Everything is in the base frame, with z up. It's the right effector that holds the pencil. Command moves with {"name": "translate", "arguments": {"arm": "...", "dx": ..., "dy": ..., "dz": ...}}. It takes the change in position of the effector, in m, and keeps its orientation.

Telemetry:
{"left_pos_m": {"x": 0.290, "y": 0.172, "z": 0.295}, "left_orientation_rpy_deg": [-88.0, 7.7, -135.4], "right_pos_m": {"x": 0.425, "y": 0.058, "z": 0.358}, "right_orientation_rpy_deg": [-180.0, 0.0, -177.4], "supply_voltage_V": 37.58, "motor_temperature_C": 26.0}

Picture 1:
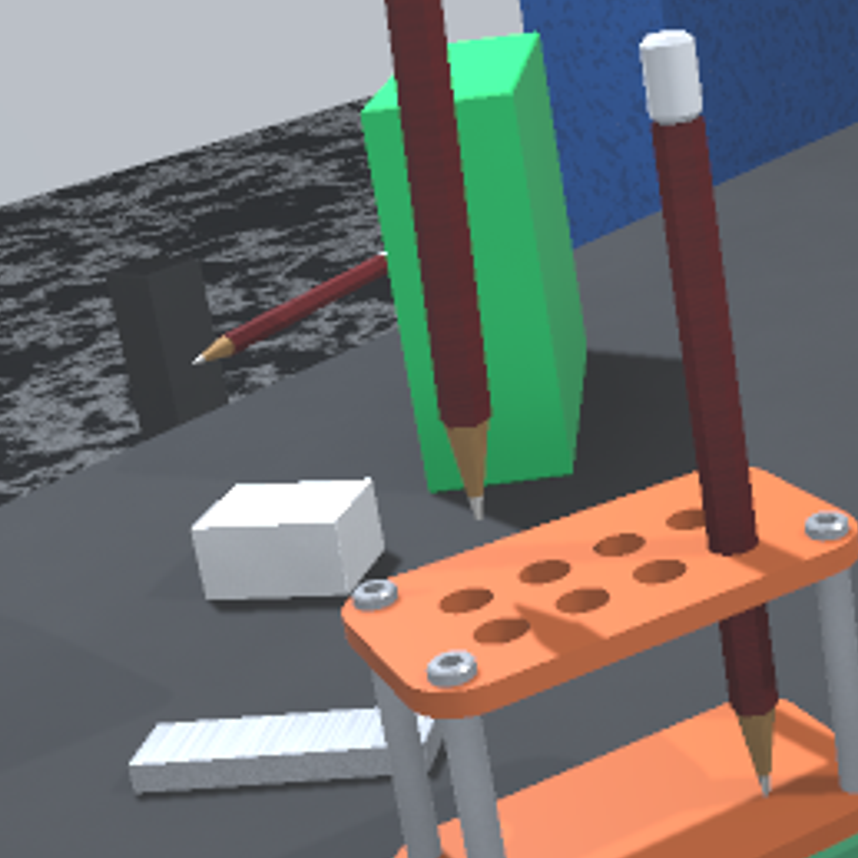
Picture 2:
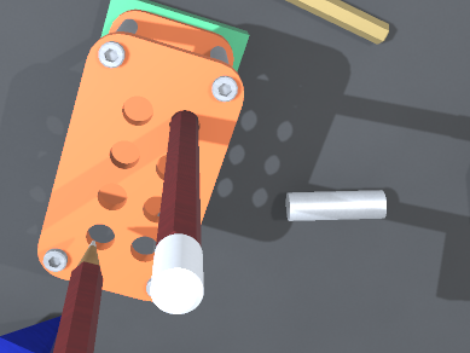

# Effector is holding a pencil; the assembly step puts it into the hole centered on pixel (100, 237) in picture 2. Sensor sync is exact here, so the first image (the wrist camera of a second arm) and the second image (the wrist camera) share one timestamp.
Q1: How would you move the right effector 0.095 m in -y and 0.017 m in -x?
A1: {"name": "translate", "arguments": {"arm": "right", "dx": -0.017, "dy": -0.095, "dz": 0.000}}
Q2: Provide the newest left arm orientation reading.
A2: [-88.0, 7.7, -135.4]
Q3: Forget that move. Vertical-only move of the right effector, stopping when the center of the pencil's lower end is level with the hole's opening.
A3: {"name": "translate", "arguments": {"arm": "right", "dx": 0.000, "dy": 0.000, "dz": -0.010}}
